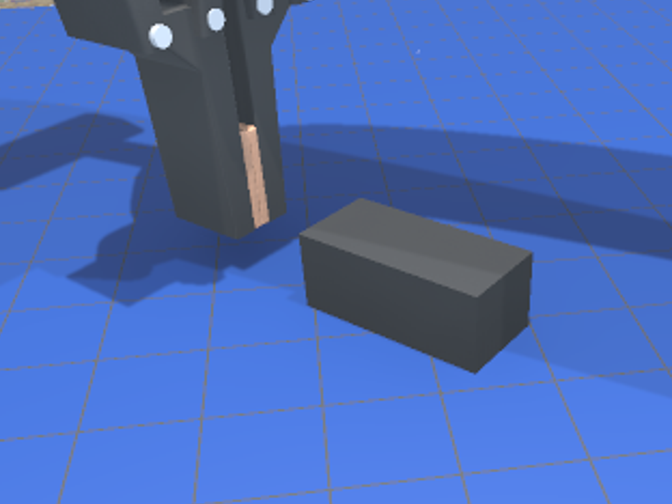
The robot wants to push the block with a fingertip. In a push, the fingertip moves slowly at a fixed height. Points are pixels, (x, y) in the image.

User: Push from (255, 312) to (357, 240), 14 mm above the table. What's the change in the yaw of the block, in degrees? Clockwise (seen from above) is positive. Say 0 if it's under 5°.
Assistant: 42
